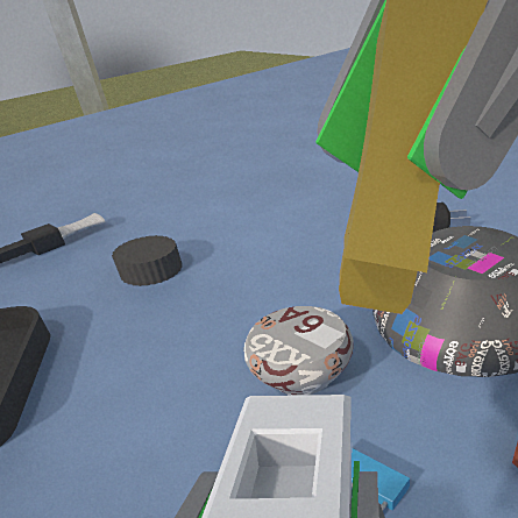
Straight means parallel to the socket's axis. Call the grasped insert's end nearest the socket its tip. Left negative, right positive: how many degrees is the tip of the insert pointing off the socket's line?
-11.4°
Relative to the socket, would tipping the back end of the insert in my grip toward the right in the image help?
No
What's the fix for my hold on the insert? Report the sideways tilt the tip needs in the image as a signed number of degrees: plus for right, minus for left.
11.4°
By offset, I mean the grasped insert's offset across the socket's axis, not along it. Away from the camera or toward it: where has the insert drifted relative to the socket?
Away from it
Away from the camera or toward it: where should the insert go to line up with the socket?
Toward it
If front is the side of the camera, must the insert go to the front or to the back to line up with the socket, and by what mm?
To the front, 13 mm.
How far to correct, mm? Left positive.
18 mm
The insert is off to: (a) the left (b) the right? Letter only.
b
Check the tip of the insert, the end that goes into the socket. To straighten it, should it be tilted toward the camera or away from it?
Away from it
